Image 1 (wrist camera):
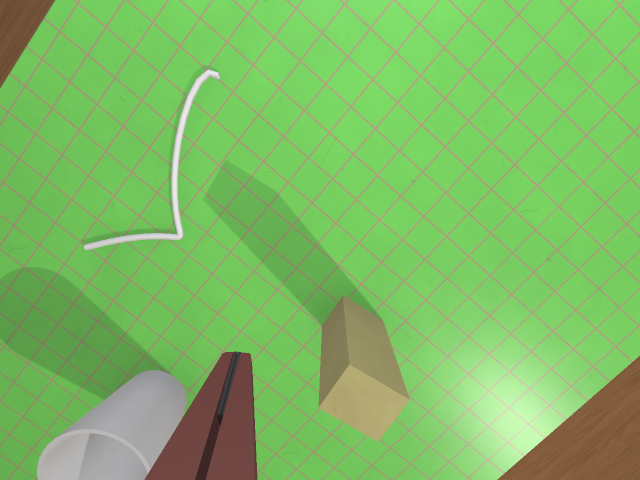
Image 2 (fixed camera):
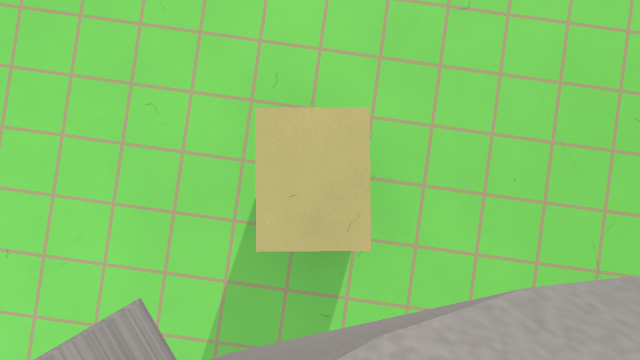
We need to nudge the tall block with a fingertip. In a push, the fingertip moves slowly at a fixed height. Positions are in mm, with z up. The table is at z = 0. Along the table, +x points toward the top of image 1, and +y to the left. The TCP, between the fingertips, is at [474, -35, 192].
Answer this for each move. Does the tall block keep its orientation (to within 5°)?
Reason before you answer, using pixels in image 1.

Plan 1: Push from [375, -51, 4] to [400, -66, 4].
Center of mass: [357, 355]
Path: [311, 351] to [329, 325]
Looking along the push, its line passes 17 mm left of the center of mass.
Pushing on the left turns it clockwise.
Answer: No.
